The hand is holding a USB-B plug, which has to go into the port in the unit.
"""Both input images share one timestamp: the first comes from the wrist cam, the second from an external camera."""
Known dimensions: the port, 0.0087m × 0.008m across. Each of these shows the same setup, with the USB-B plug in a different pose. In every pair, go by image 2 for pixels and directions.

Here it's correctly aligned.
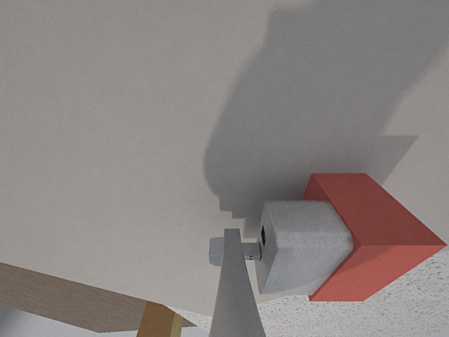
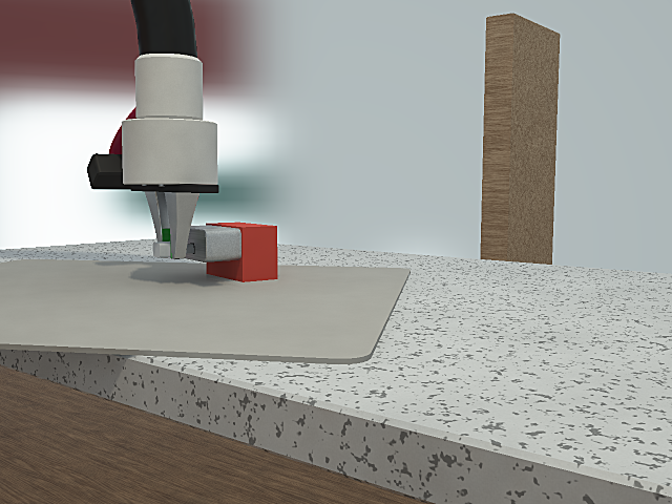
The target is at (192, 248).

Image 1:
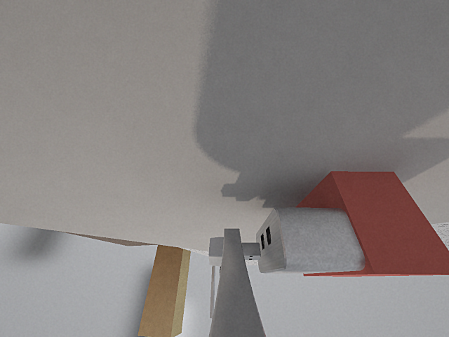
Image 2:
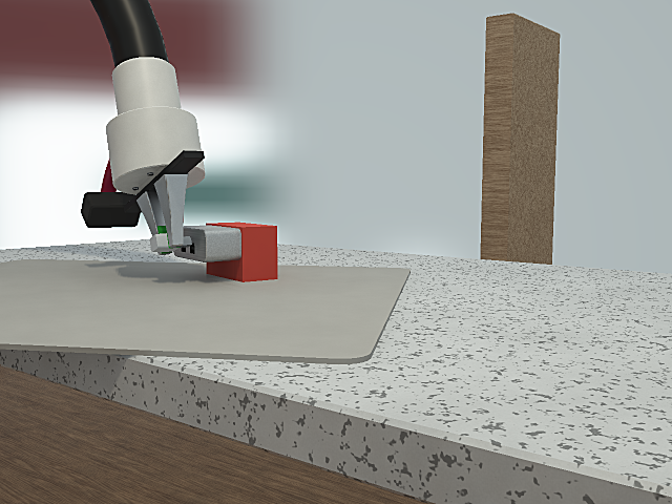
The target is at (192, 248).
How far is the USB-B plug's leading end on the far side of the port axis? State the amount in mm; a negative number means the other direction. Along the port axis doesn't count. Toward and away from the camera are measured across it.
-1

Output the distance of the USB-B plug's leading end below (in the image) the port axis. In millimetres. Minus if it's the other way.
-6
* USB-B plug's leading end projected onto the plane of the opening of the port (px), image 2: (192, 241)

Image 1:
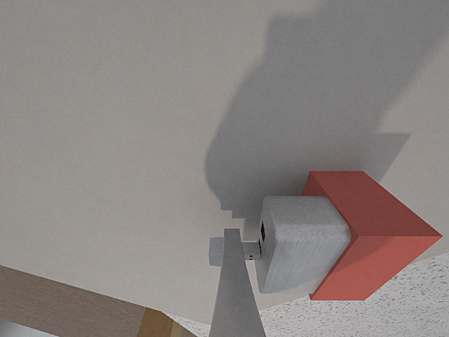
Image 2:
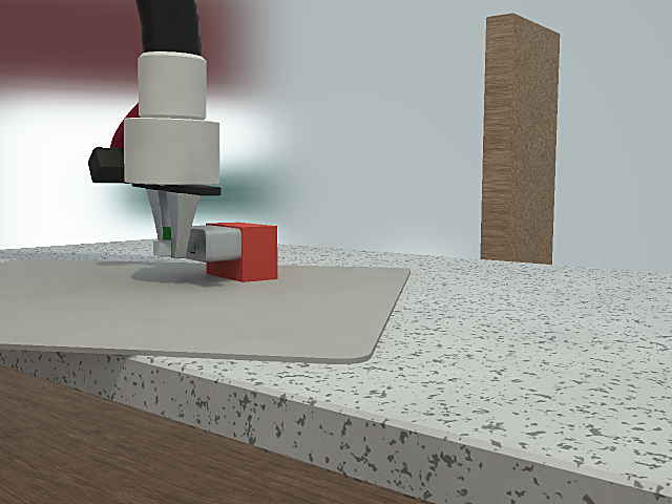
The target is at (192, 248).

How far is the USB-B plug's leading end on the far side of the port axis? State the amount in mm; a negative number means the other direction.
-1

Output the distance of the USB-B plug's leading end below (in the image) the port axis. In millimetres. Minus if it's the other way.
-1
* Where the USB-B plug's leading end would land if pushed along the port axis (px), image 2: (192, 247)

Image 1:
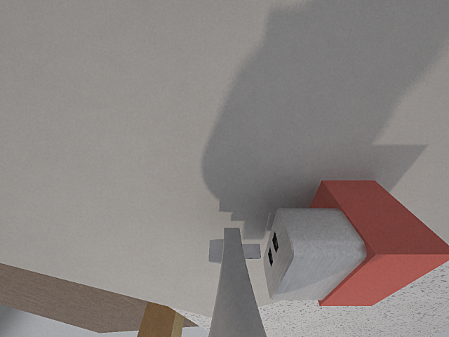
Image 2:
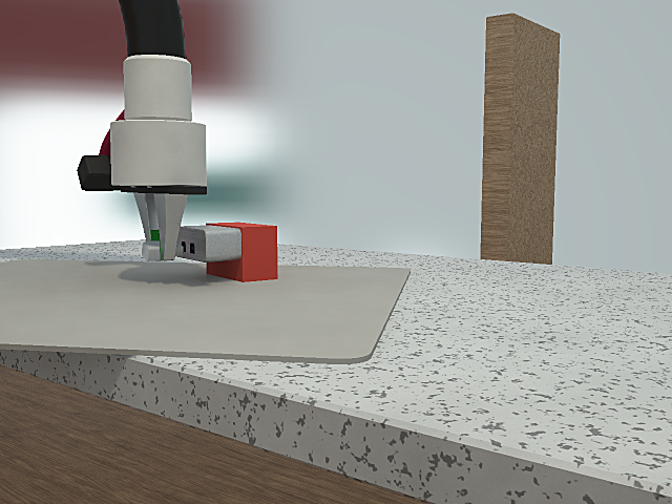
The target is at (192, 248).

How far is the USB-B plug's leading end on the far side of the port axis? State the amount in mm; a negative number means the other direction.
5

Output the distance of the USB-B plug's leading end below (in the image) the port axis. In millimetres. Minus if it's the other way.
1
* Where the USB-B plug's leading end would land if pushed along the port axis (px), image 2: (189, 249)

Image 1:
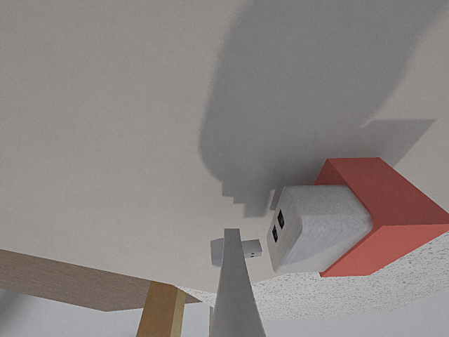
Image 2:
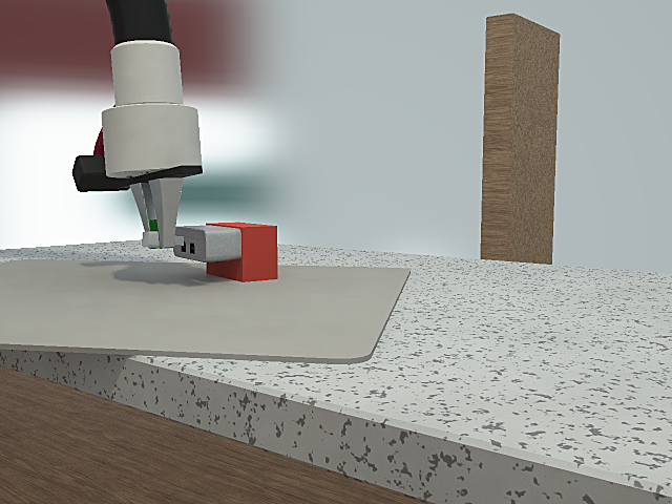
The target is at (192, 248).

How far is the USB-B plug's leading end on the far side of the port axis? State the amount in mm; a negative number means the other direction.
-4

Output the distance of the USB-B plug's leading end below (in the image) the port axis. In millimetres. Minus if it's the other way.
-6
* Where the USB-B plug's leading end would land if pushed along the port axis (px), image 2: (194, 240)

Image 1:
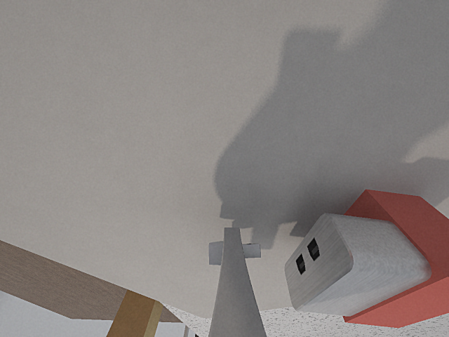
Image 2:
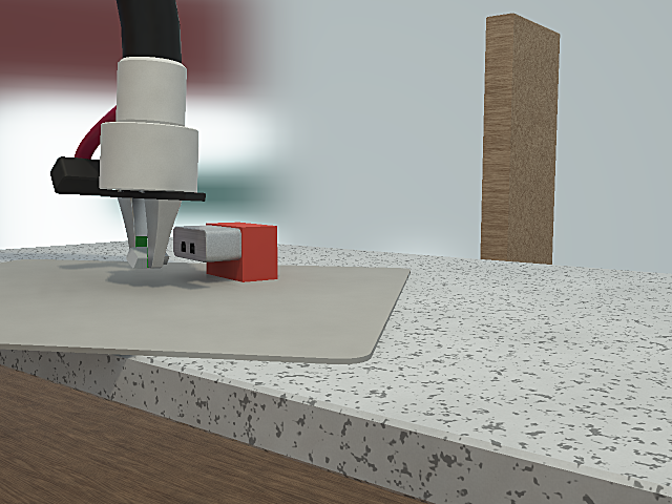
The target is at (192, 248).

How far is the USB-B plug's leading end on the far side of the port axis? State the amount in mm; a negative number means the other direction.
-1

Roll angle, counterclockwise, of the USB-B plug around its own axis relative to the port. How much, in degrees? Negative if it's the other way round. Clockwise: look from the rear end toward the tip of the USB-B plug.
-32

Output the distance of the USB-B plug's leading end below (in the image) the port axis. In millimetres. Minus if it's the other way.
7
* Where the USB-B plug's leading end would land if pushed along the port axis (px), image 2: (193, 256)
